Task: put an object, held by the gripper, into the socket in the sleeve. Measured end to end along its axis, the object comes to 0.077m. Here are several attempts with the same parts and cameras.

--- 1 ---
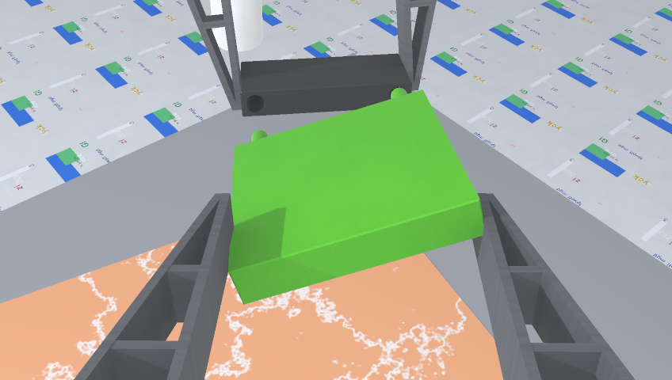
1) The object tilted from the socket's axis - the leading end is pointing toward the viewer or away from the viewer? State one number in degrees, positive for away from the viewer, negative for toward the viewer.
2
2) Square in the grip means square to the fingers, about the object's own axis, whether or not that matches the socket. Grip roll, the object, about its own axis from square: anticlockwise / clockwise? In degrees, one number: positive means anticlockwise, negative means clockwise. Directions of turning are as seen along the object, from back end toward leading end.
15
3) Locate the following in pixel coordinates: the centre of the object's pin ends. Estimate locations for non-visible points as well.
(328, 115)
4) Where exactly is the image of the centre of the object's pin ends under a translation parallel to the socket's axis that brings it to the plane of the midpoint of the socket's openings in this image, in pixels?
(327, 108)

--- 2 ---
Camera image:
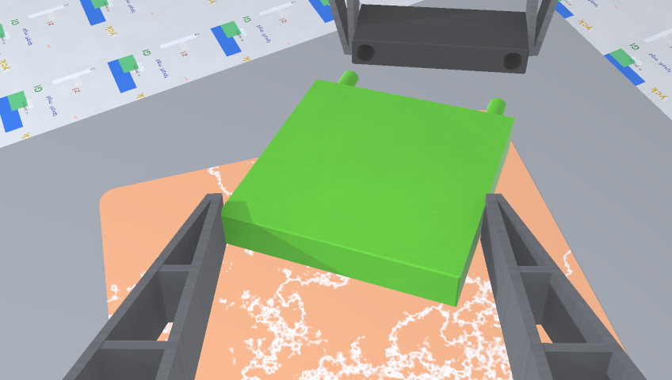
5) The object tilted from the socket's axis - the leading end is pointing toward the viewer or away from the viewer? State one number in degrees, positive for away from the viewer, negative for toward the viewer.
0
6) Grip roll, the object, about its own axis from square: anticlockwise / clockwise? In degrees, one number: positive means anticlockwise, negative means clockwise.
0
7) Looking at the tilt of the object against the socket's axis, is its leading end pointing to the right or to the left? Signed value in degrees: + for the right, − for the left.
13
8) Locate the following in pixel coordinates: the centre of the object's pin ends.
(422, 90)
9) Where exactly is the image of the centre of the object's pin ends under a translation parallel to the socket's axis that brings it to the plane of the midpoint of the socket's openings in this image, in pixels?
(425, 64)

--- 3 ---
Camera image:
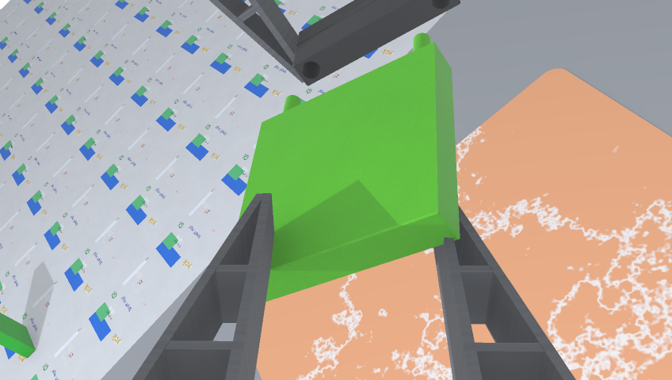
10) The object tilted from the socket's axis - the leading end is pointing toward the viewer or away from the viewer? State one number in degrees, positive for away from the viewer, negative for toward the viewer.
-8
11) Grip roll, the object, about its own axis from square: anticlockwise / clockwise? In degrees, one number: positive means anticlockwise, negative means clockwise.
32
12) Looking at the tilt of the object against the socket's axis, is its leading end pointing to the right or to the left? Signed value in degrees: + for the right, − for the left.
2
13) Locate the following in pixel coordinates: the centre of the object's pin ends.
(354, 71)
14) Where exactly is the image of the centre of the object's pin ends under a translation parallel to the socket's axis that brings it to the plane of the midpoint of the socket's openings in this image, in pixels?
(355, 57)

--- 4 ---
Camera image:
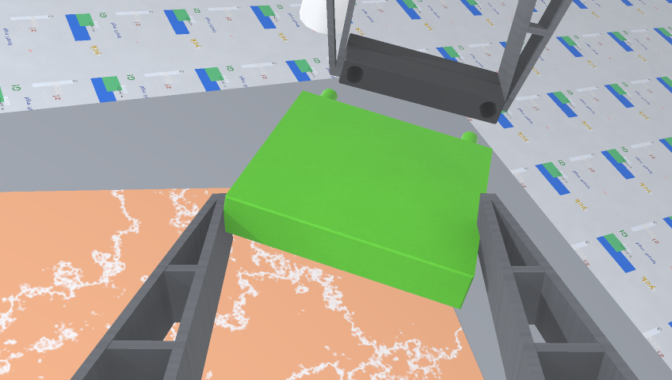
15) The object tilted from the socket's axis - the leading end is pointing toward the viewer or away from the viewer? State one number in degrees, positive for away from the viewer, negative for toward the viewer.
2
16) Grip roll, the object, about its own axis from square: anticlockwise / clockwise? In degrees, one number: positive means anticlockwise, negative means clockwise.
-13
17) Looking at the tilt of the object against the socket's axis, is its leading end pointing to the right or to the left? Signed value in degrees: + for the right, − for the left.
9
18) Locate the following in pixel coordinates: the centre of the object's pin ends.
(399, 116)
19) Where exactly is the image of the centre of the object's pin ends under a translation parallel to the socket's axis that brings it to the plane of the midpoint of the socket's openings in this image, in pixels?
(399, 96)

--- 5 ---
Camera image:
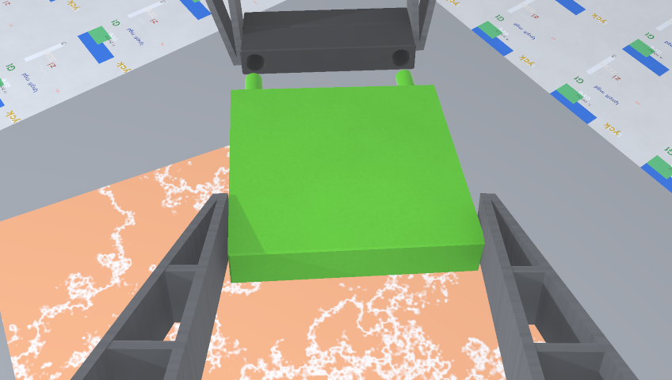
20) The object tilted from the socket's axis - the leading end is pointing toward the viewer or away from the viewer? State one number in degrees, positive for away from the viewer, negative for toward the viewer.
-1
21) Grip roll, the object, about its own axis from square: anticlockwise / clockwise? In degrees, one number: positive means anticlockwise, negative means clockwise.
-3
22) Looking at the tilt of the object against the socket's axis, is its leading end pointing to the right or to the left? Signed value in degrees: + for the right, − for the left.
-3
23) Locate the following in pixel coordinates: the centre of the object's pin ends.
(329, 77)
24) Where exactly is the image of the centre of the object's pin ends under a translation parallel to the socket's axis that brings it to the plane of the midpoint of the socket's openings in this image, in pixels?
(328, 60)

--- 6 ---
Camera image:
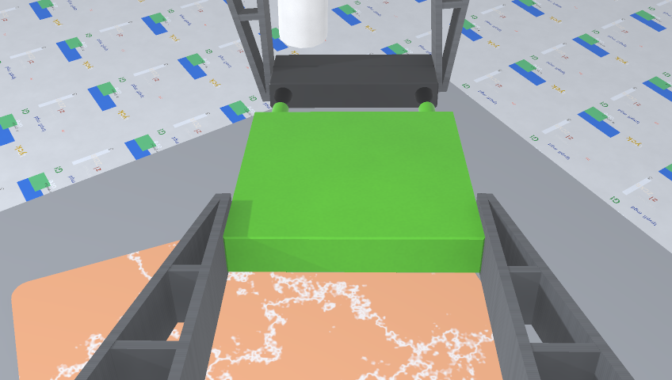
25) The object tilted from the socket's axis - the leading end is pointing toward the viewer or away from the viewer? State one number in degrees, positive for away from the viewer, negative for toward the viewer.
0
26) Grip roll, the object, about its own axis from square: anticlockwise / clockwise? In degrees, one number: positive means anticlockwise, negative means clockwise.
0
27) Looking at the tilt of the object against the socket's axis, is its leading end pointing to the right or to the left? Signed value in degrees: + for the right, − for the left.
0
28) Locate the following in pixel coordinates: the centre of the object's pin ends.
(353, 108)
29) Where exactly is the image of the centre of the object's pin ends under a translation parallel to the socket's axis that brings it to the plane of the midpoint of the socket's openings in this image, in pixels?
(353, 95)

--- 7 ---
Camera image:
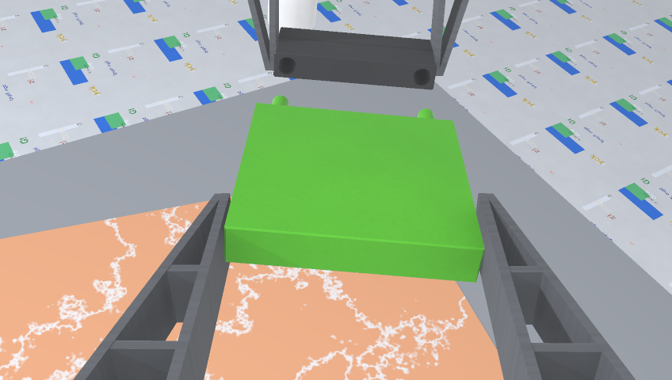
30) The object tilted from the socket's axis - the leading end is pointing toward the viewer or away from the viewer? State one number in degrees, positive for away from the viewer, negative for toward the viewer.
0
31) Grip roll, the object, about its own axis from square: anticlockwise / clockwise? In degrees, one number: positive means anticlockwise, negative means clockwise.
-6
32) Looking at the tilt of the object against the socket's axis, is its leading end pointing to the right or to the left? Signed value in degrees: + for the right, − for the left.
0
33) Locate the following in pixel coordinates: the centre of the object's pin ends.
(353, 108)
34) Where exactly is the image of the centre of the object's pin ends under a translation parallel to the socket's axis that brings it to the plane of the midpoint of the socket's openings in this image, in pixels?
(353, 79)

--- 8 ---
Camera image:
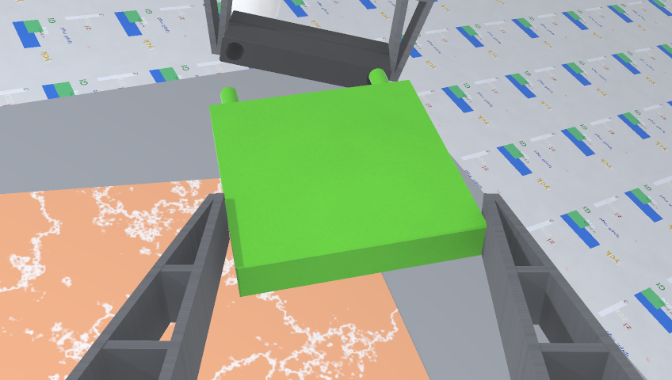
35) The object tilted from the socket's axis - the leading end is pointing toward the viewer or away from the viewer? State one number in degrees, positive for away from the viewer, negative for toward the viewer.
-7
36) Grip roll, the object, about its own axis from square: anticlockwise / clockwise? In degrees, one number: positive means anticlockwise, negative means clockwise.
-1
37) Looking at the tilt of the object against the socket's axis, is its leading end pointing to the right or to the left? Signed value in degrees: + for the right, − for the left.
-15
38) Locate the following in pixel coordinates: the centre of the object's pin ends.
(303, 83)
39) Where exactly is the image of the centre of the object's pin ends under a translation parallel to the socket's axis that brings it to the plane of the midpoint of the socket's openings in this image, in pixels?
(306, 66)
